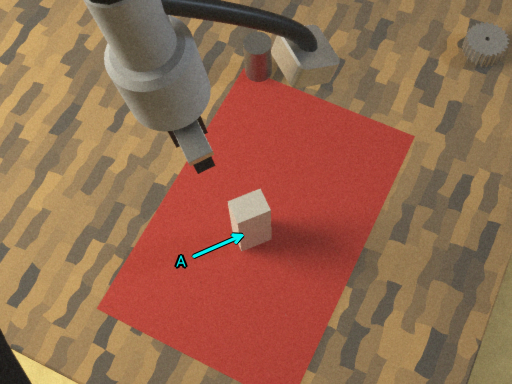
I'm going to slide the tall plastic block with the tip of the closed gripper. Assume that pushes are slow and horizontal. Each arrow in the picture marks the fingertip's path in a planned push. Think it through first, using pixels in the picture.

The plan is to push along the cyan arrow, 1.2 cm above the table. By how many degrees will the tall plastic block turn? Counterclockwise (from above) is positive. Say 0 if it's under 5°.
Center of mass: (250, 221)
Path: (193, 256) to (241, 235)
The line of the push goes through the center of mass.
That leaves almost no lever to turn it.
Answer: 0
